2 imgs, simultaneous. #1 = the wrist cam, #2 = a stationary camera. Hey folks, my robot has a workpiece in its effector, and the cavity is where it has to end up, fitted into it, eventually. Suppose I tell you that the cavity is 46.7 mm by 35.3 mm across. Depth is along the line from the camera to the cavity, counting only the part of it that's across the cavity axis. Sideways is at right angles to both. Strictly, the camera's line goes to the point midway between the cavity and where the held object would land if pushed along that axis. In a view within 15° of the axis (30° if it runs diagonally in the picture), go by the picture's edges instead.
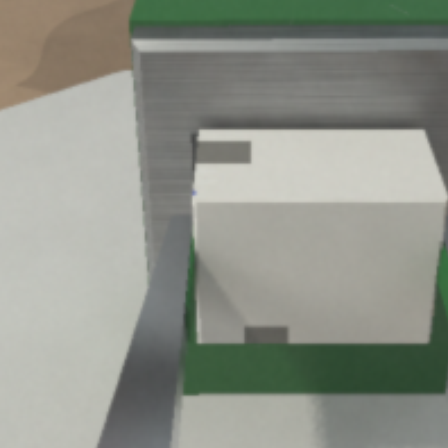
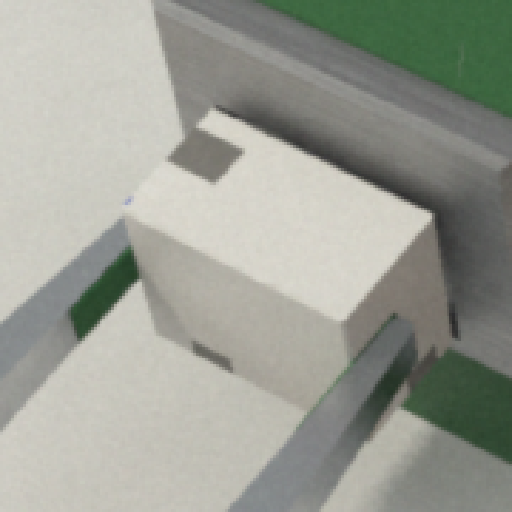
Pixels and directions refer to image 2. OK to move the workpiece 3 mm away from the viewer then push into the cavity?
Yes. It's already straight, so go ahead.
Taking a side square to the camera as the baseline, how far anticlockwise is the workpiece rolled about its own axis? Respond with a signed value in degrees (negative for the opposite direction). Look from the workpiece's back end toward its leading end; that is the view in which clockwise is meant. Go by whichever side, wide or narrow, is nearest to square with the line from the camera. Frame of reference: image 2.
30
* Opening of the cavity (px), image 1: (302, 204)
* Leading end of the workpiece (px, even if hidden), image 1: (308, 198)
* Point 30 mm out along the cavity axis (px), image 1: (311, 295)
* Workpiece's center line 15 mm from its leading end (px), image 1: (313, 241)
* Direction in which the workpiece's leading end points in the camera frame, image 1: [0.00, -0.48, 0.88]
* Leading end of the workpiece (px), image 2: (335, 224)
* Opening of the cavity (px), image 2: (338, 223)
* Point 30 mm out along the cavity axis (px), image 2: (232, 344)
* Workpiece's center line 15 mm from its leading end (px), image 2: (282, 284)
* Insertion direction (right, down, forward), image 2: [0.55, -0.67, 0.50]
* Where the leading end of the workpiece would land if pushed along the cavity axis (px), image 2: (342, 216)
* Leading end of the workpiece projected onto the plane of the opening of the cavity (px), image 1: (307, 193)
